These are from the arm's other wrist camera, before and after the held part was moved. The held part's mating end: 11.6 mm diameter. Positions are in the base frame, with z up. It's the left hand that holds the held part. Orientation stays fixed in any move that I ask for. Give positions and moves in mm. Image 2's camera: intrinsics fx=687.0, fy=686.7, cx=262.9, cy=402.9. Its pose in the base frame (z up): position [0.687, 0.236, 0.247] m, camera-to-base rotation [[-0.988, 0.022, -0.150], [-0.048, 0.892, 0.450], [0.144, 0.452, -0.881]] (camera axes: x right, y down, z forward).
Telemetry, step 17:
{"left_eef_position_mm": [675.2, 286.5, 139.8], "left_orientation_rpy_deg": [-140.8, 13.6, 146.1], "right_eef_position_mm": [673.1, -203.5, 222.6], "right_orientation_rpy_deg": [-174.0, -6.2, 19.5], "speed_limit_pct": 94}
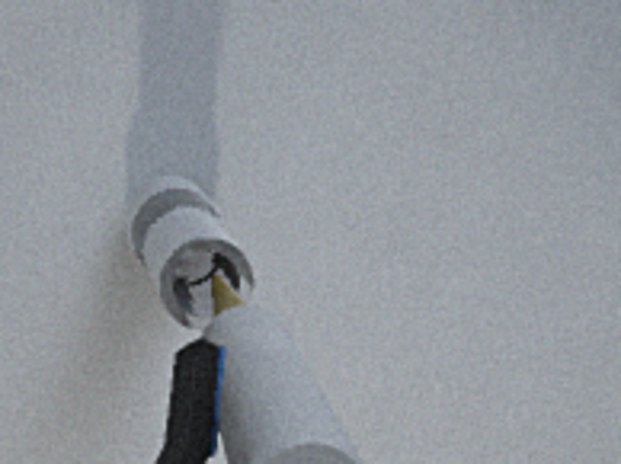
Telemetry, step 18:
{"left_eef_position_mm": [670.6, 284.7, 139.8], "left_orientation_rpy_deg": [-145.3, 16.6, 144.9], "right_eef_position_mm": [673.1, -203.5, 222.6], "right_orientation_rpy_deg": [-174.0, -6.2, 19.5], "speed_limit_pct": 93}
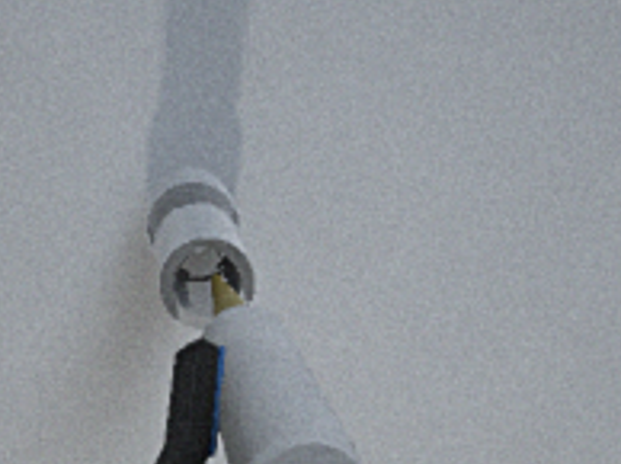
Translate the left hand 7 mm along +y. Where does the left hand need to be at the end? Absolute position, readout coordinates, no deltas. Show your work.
Now at [670.6, 284.7, 139.8]
Move by [0.0, 7.0, 0.0]
x: 670.6 + 0.0 = 670.6
y: 284.7 + 7.0 = 291.7
z: 139.8 + 0.0 = 139.8
Final answer: [670.6, 291.7, 139.8]
